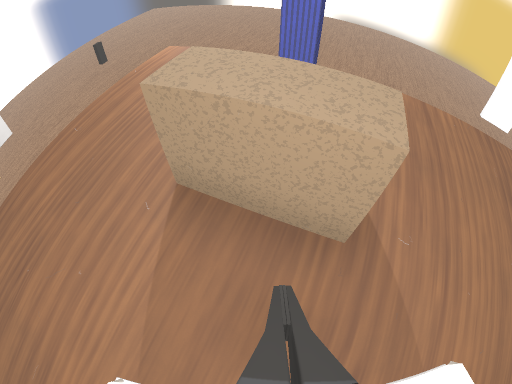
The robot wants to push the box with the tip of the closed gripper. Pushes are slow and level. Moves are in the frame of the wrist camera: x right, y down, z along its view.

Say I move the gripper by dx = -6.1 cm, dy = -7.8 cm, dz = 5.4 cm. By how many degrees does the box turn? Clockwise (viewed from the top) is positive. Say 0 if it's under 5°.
13
